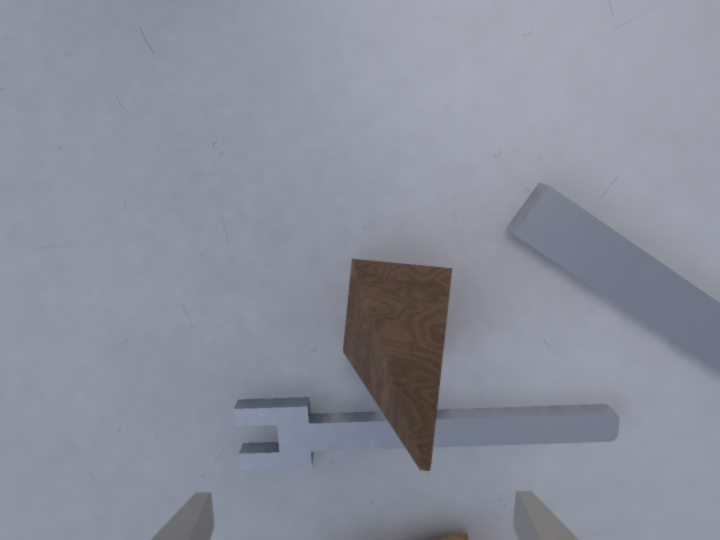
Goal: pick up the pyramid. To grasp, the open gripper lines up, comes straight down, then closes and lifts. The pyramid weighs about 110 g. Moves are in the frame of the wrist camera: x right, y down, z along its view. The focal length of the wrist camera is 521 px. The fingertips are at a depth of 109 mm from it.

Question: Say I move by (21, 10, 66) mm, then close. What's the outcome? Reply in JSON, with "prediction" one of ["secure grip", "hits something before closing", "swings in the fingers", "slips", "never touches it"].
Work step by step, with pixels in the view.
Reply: Open fingertips: (329, 447) and (517, 446)
Their height above the table: 145 mm
Way in: clear.
The fingers overlap it by 4 mm from their tips.
Width at the pads: 4 mm
Once gripped, the pads press on it about 10° from head-on.
Weight: about 110 g
Center of mass: (401, 336), 1 mm horizontally from the middle of where it's gripped
The pads can hold that.
Answer: {"prediction": "secure grip"}
